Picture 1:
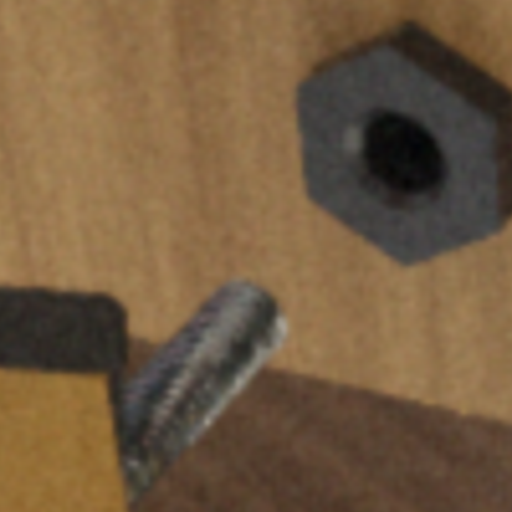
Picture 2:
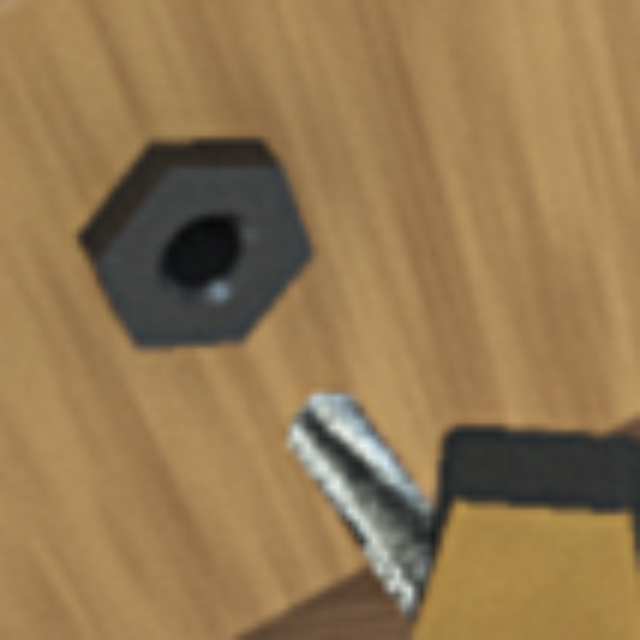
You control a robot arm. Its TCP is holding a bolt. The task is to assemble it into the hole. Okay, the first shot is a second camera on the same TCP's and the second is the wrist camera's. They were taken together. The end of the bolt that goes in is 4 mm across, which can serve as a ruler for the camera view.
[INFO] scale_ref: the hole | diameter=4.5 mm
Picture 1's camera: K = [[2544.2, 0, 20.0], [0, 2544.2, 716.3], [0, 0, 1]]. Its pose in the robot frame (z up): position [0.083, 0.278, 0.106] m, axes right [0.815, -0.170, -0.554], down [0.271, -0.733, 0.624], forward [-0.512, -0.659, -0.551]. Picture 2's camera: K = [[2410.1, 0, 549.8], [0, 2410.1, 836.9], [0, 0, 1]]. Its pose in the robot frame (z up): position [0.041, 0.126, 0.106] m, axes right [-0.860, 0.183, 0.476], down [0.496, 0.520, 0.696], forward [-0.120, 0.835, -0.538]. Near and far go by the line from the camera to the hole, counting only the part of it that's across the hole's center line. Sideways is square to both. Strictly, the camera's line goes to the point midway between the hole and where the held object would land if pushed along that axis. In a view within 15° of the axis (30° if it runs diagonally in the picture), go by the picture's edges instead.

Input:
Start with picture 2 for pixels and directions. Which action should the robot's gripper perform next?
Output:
It's lined up and straight, so slide it straight in.
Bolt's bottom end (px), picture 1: (252, 312)
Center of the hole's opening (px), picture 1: (395, 160)
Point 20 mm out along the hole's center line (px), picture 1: (186, 383)
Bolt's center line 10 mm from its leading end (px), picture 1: (138, 434)
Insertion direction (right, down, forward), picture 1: [0.55, -0.62, 0.55]
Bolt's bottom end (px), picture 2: (323, 422)
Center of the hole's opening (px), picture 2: (208, 259)
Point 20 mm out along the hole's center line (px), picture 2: (376, 498)
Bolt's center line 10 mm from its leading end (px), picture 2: (414, 551)
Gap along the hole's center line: 14.1 mm
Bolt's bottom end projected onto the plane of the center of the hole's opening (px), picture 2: (208, 259)
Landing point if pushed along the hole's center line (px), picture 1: (395, 160)
